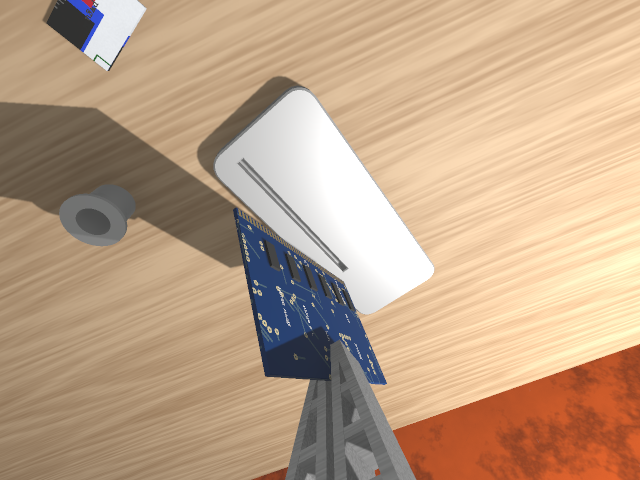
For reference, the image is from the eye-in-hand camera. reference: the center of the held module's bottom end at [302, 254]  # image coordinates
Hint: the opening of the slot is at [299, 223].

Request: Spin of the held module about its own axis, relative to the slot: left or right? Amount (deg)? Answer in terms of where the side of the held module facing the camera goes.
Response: right, 2°

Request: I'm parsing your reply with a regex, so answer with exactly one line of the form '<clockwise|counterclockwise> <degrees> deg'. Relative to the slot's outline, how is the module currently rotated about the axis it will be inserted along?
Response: clockwise 2 deg

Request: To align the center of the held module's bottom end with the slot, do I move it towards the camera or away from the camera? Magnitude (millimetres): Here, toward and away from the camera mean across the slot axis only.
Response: away, 1.3 mm

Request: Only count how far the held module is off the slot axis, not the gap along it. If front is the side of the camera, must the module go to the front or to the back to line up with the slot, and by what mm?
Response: To the back, 1.3 mm.

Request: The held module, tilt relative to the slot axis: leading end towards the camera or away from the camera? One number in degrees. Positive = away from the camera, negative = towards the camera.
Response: -20

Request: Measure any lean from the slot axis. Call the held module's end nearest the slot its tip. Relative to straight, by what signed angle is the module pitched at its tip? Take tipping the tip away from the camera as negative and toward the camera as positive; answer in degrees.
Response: +20°
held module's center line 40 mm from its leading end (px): [328, 329]
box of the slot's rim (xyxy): [237, 159, 347, 271]
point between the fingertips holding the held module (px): [337, 358]
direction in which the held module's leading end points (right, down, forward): [-0.31, -0.75, 0.58]
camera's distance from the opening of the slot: 17.5 cm
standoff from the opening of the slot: 33.9 mm
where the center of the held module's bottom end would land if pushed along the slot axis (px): [297, 221]
